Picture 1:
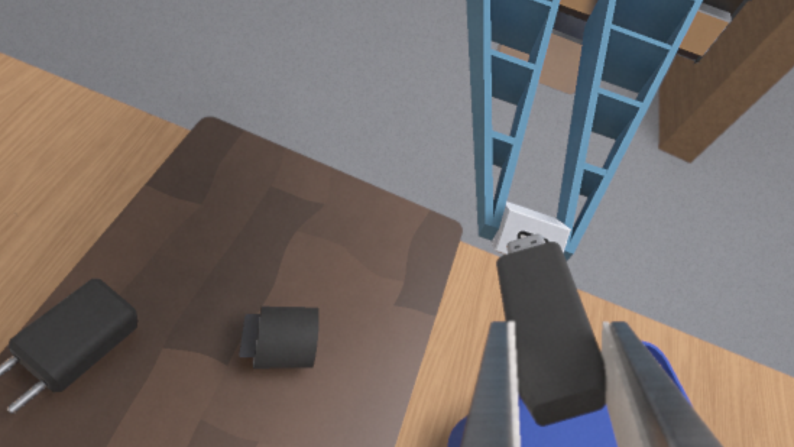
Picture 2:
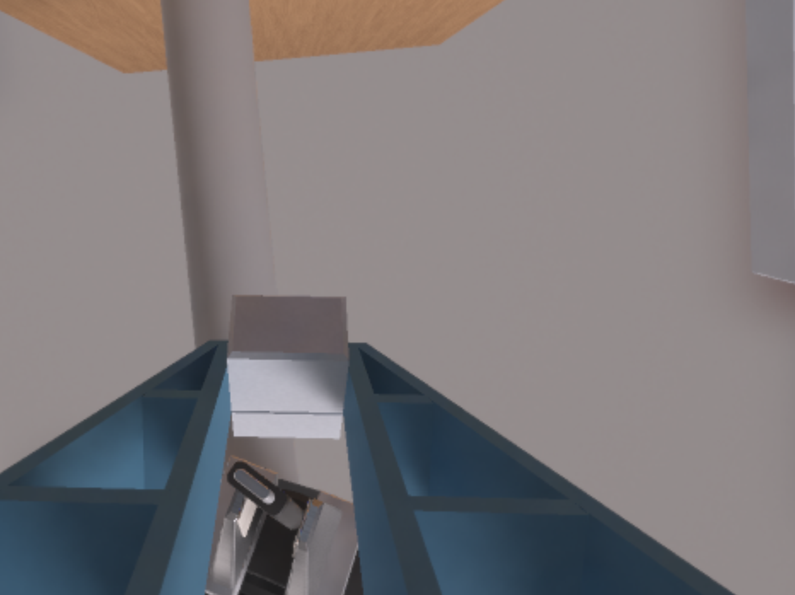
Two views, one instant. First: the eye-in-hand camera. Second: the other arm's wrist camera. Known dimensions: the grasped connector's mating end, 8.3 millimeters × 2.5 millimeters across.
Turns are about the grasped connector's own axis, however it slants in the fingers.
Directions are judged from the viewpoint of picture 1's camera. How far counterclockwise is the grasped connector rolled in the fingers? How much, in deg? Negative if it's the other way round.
15
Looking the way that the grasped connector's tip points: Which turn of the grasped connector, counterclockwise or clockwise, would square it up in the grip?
clockwise
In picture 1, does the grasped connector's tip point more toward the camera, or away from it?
away
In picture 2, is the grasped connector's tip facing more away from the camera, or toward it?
toward
